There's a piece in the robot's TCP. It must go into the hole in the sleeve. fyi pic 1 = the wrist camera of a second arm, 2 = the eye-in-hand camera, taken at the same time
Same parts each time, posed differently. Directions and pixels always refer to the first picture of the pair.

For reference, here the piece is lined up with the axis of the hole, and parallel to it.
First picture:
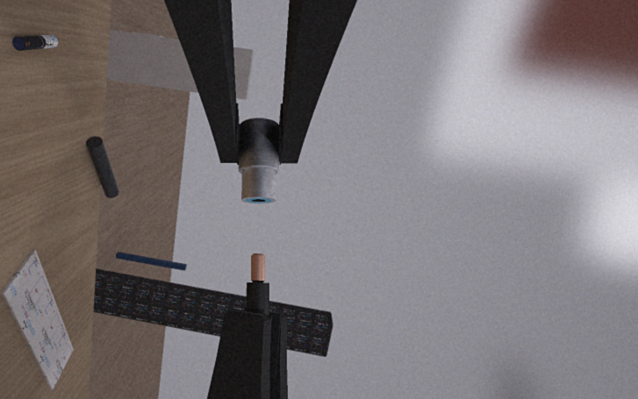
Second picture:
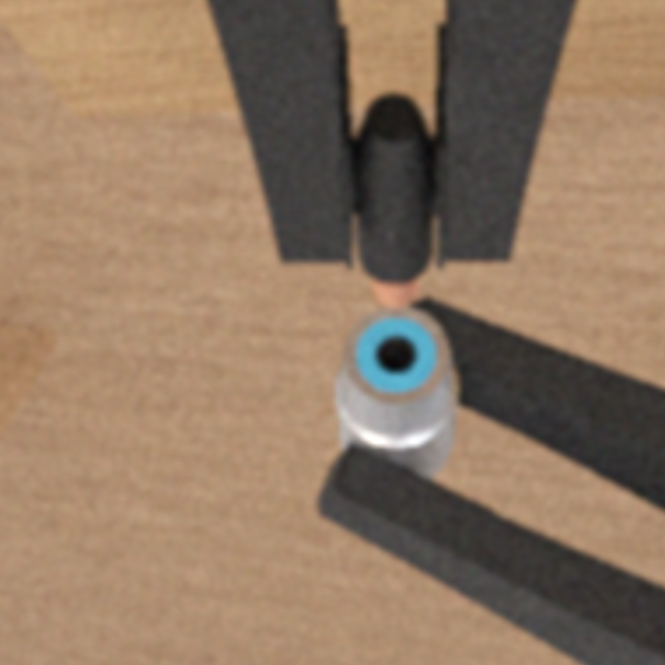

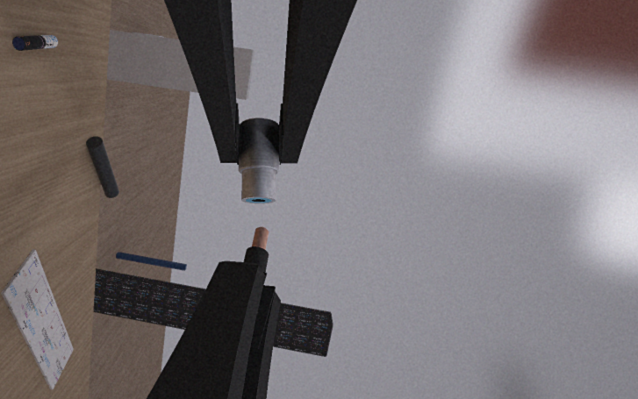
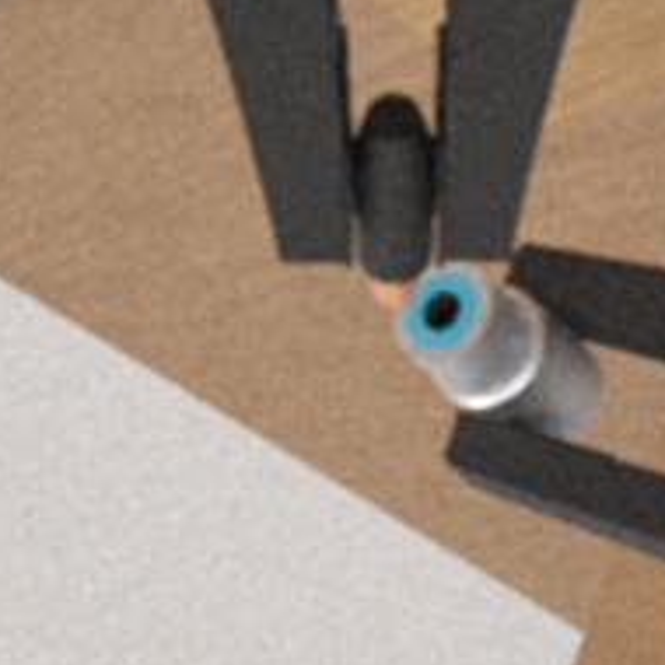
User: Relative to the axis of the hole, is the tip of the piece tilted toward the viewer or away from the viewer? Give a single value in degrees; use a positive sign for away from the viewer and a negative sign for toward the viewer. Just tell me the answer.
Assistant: +27
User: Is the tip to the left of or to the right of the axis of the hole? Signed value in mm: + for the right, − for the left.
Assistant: +2
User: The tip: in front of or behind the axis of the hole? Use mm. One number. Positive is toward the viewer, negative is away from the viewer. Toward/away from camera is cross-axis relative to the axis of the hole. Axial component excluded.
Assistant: +1
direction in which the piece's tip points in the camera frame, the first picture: [0.20, -0.71, 0.67]
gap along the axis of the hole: 12 mm

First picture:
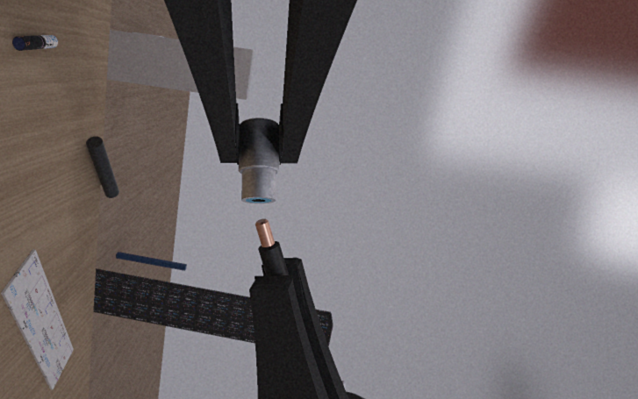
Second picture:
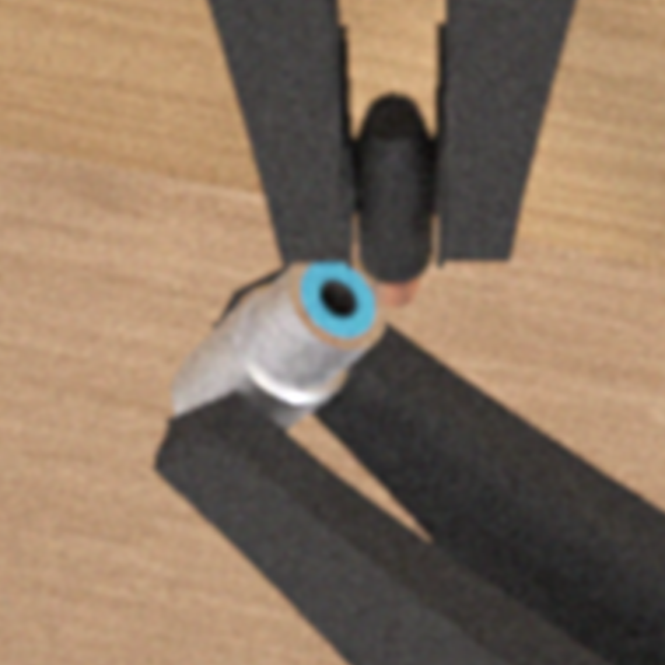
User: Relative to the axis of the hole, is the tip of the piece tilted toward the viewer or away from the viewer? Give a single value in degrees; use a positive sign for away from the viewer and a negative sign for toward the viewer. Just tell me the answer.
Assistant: -27
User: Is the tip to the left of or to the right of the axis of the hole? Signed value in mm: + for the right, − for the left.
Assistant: +1
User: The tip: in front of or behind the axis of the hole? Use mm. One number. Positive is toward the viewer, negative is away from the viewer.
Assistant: +4
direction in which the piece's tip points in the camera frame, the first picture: [-0.28, -0.95, -0.16]
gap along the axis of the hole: 9 mm

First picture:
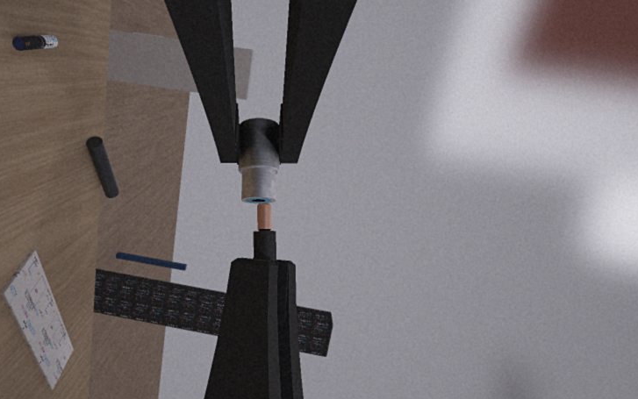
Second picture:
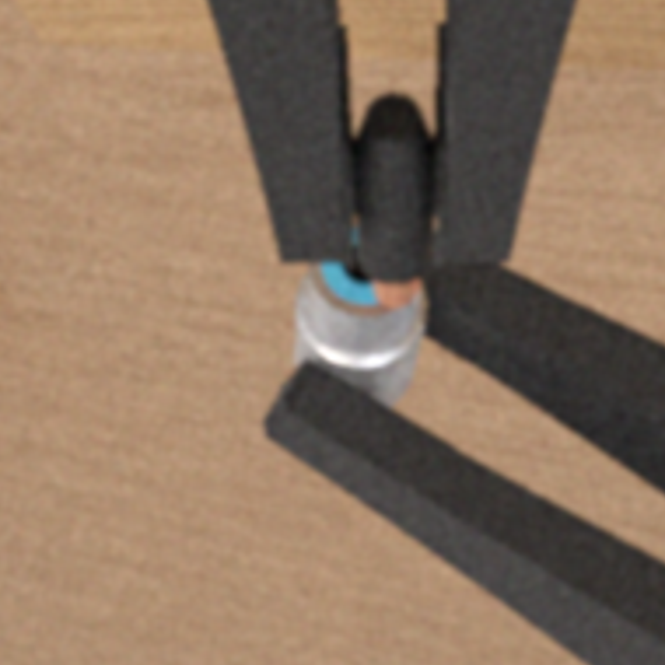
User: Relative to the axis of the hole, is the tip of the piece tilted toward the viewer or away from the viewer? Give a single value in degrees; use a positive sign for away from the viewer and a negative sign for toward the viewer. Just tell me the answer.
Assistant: -3
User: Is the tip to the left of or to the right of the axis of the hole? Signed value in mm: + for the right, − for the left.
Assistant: +2
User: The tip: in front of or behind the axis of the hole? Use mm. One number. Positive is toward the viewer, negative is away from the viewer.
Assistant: +5
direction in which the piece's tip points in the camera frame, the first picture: [-0.01, -0.97, 0.22]
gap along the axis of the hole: 2 mm

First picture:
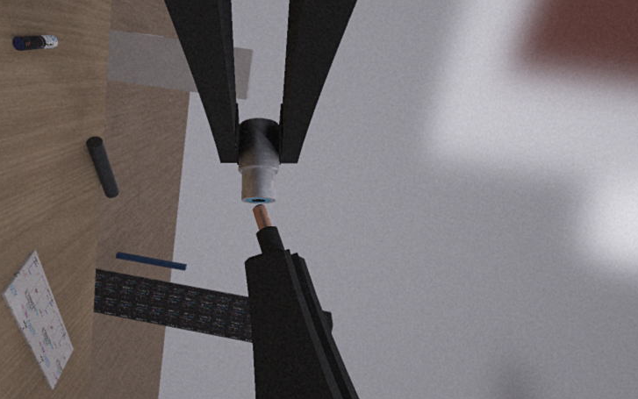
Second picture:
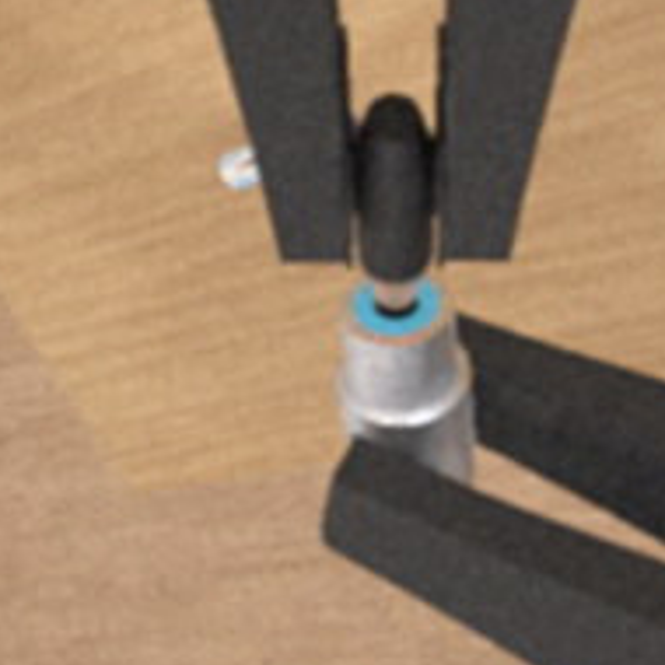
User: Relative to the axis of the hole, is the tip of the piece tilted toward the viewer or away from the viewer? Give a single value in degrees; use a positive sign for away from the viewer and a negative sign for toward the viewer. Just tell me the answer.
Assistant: +12
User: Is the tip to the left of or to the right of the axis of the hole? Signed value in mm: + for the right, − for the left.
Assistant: 0
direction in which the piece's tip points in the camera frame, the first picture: [-0.29, -0.84, 0.45]
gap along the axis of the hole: 2 mm

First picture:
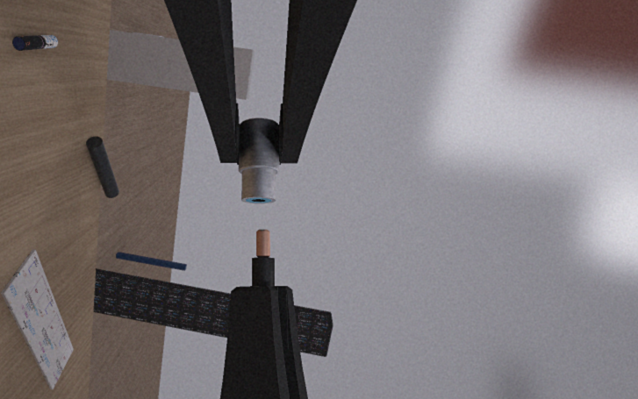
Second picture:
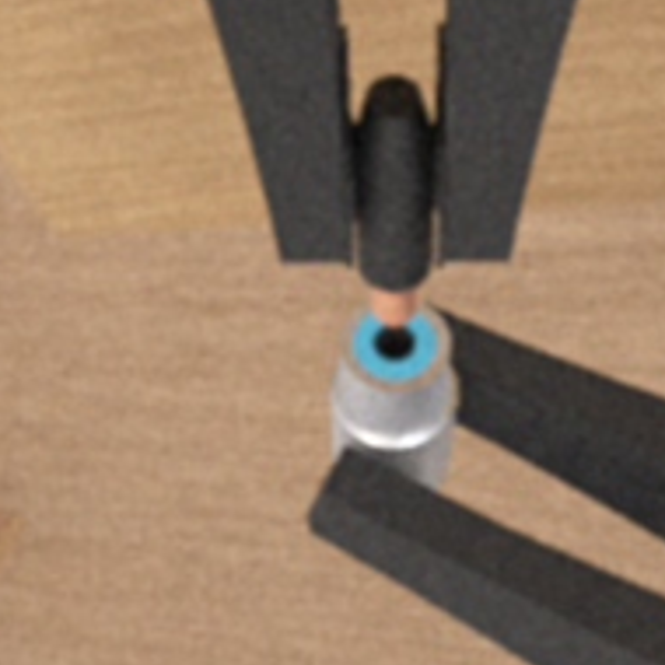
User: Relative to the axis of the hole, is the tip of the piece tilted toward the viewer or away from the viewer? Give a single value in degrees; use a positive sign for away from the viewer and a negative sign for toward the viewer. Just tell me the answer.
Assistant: -1
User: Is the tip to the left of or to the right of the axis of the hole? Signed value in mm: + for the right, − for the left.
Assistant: +2
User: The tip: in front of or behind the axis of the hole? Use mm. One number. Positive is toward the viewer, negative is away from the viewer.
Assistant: +1
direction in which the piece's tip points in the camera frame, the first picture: [0.01, -0.96, 0.27]
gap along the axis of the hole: 12 mm
